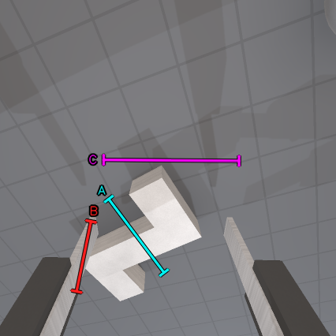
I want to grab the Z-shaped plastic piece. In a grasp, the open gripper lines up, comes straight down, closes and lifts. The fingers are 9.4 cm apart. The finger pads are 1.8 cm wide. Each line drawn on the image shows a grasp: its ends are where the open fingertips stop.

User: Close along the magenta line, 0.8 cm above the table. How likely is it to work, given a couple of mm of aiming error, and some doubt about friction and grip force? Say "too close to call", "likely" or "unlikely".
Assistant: unlikely
